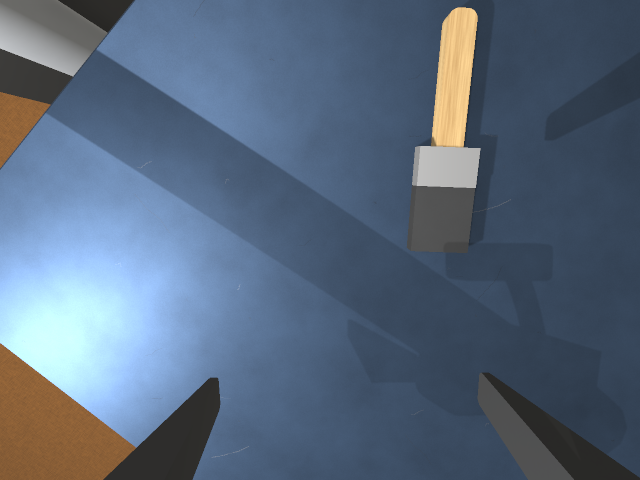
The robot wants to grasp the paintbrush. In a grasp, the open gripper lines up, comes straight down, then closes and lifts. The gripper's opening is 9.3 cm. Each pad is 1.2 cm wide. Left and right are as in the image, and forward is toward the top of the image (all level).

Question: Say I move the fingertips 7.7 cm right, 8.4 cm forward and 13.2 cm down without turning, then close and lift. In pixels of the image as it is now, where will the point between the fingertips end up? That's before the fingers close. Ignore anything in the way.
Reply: (448, 159)

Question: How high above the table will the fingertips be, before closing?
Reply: 0.8 cm

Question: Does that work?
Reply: Yes.
